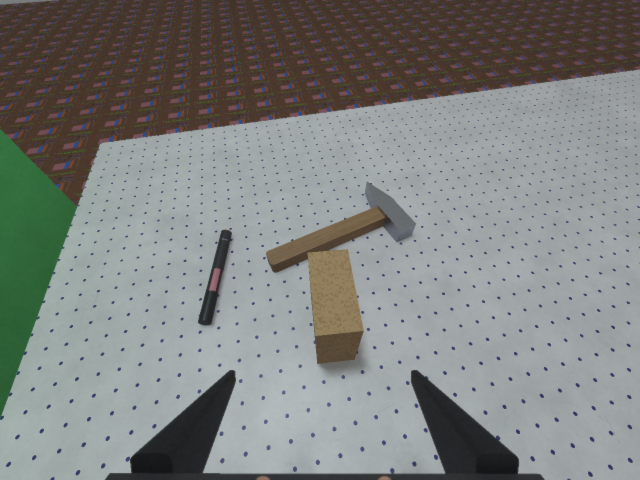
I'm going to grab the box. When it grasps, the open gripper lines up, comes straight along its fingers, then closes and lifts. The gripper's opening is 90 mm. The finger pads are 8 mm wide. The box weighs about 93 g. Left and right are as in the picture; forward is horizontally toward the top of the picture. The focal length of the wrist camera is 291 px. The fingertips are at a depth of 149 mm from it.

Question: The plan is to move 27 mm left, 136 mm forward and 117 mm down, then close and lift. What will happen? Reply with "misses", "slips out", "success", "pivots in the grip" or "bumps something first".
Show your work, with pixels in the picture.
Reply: Open fingertips: (258, 267) and (338, 267)
Their height above the table: 74 mm
Way in: a finger hits the box at (343, 279).
Answer: bumps something first

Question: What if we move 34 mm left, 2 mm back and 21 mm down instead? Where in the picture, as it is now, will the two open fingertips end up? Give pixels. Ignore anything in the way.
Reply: (184, 388) and (343, 388)

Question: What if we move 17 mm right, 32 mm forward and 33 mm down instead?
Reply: (281, 335) and (416, 335)

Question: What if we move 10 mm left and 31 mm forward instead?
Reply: (227, 319) and (383, 318)

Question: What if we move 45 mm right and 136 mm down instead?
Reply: (322, 410) and (424, 410)

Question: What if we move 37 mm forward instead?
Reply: (246, 309) and (399, 308)

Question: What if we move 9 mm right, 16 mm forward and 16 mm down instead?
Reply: (262, 352) and (414, 352)

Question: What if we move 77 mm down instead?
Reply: (261, 399) and (385, 399)
